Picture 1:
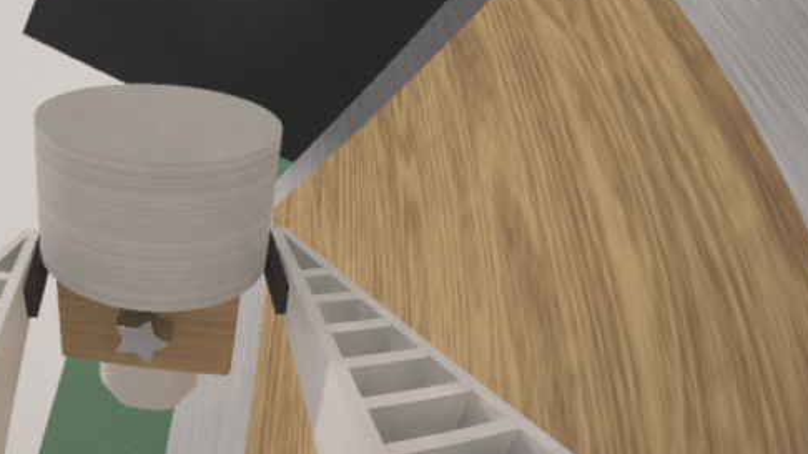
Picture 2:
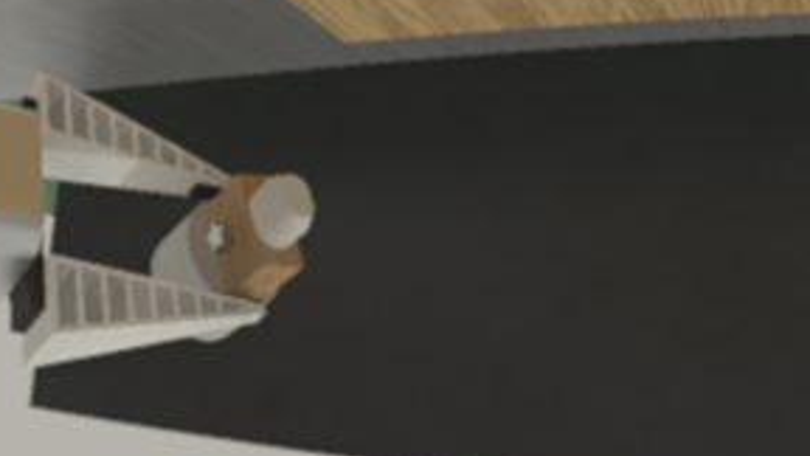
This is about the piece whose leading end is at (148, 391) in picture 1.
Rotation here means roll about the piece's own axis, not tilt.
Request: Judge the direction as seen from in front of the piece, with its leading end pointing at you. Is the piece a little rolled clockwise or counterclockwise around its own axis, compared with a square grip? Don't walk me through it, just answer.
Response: Counterclockwise
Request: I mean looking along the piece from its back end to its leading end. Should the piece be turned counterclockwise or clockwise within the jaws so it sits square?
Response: Counterclockwise
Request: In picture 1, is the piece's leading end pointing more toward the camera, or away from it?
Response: Away
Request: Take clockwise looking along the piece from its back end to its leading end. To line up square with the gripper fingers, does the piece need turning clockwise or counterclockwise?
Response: Counterclockwise
